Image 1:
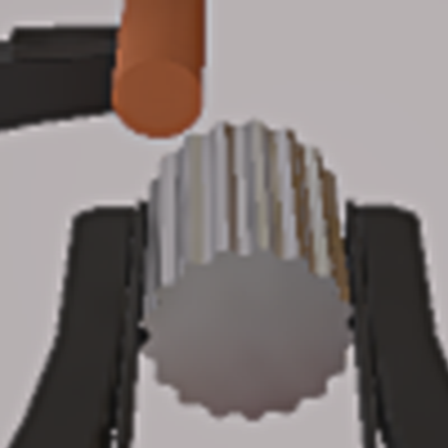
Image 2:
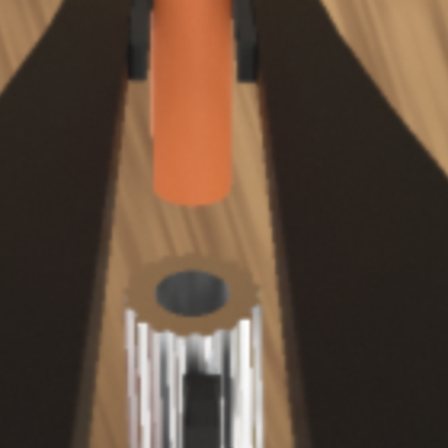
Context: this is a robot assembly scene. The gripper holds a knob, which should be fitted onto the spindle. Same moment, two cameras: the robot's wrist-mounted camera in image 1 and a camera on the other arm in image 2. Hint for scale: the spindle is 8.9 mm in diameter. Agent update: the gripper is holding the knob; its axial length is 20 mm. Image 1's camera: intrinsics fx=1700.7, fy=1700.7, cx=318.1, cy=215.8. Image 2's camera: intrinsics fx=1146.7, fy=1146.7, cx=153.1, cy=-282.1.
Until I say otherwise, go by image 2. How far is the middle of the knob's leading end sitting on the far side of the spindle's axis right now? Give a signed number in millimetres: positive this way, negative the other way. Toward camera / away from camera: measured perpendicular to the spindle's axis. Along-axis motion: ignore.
+8
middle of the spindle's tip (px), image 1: (158, 100)
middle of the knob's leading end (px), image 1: (243, 202)
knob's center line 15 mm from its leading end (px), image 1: (247, 300)
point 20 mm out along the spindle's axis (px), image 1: (150, 214)
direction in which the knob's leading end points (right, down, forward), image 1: [-0.06, -0.54, 0.84]
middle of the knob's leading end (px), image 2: (192, 292)
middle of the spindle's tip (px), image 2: (191, 185)
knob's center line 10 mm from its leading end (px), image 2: (194, 368)
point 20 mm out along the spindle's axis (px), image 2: (191, 349)
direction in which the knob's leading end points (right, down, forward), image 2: [-0.03, -0.99, -0.12]
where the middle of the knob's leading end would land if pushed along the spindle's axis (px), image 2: (192, 151)
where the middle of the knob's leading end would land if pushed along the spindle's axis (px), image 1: (242, 99)
